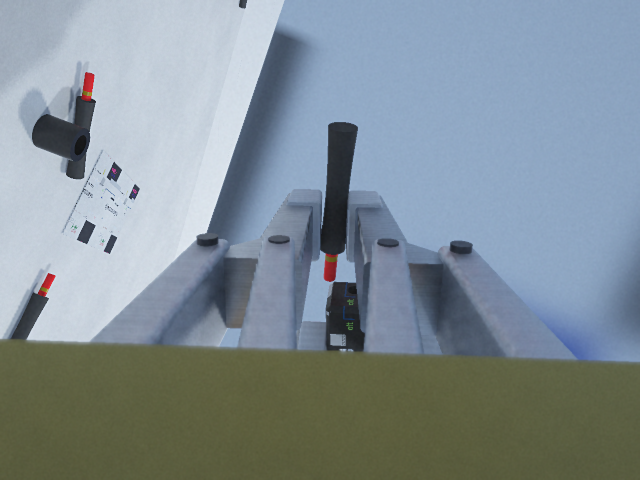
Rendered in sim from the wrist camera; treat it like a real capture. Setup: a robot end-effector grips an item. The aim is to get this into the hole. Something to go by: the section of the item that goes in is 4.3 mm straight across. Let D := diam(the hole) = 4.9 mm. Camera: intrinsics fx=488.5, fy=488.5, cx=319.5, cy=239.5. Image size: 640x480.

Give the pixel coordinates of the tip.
(329, 278)
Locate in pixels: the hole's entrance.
(354, 290)
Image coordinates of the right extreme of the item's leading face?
(335, 278)
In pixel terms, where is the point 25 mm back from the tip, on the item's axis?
(335, 216)
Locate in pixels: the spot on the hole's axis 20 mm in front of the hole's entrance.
(355, 240)
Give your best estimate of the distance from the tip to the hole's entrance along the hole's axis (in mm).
4
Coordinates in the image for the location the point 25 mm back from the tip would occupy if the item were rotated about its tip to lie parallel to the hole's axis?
(328, 214)
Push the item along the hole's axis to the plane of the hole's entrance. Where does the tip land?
(329, 287)
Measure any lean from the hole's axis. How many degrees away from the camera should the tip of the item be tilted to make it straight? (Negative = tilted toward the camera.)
-2°
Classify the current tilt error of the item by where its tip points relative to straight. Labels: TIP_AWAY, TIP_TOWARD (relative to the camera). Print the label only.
TIP_AWAY
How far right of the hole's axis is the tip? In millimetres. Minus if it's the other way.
-9
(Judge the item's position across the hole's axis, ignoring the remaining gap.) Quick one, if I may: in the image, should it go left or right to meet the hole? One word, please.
right
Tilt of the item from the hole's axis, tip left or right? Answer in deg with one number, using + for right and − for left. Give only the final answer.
-5
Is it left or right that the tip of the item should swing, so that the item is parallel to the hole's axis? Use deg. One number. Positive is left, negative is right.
-5
